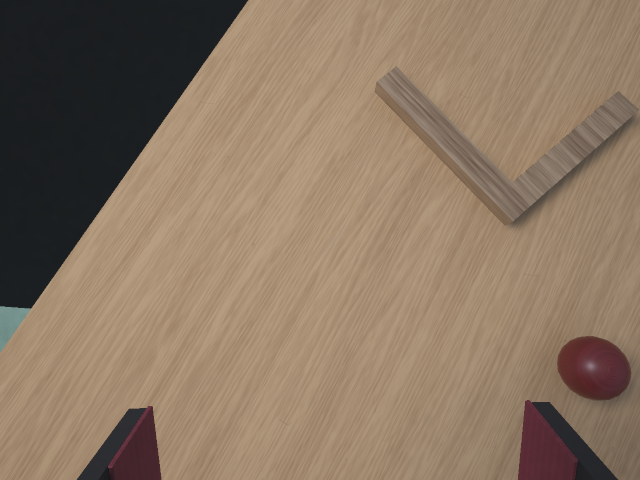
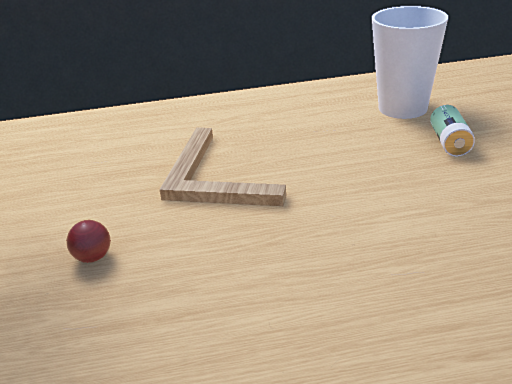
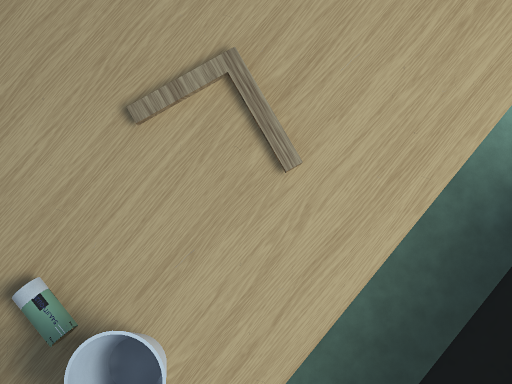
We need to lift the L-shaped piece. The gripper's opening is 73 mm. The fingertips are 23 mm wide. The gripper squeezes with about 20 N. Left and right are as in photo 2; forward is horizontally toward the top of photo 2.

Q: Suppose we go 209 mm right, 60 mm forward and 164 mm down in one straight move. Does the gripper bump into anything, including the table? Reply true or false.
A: false
